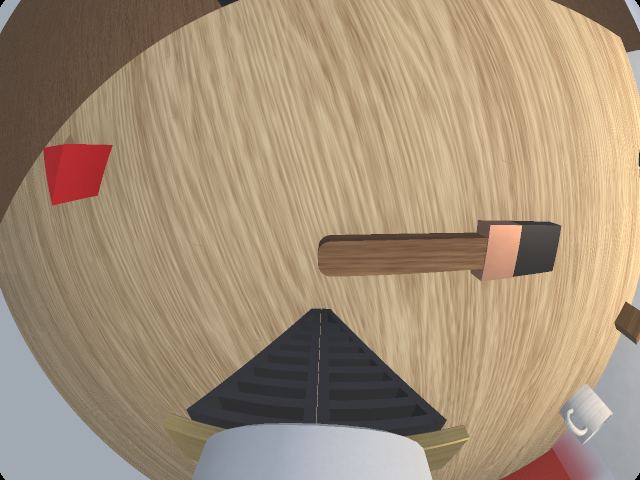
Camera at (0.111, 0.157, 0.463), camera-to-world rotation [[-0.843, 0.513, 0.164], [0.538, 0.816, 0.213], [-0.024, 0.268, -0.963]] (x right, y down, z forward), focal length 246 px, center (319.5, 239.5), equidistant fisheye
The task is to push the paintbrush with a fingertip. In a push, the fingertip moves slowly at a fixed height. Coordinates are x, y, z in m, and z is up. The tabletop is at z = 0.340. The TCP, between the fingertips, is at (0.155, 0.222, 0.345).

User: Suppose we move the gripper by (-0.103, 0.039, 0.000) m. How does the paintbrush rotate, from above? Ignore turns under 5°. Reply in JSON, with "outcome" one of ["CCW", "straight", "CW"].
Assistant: {"outcome": "straight"}
